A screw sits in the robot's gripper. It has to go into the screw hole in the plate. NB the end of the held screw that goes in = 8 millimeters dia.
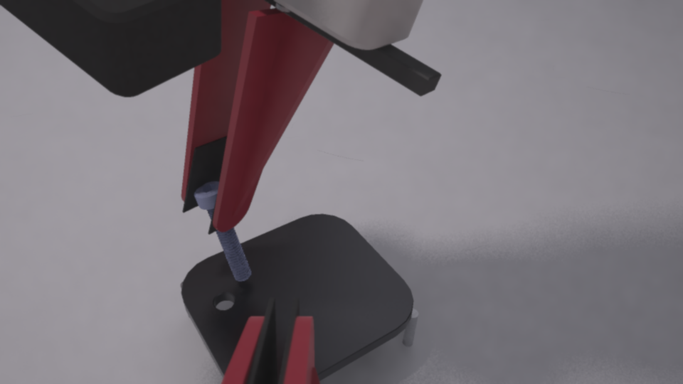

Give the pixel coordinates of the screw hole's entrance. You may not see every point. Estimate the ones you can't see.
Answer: (224, 300)

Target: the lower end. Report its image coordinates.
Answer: (243, 275)

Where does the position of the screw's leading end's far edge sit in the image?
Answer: (242, 270)

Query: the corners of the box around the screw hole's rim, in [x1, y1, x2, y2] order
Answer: [213, 292, 234, 309]

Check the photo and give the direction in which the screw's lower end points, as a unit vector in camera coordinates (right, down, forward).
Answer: [0.22, 0.84, 0.49]

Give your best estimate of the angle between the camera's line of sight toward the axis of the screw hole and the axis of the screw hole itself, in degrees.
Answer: 39

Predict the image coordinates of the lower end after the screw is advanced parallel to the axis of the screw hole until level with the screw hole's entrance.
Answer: (244, 282)

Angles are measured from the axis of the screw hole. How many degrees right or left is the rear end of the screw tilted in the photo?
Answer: 11° left.

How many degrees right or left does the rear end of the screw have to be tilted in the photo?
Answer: 11° right.

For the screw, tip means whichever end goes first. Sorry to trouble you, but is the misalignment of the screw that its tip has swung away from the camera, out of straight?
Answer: No

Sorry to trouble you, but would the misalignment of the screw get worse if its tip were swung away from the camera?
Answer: No

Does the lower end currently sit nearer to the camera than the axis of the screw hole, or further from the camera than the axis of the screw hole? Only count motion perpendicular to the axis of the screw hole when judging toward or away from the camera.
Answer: further

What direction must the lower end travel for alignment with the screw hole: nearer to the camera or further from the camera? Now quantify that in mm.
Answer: 8.4 mm nearer
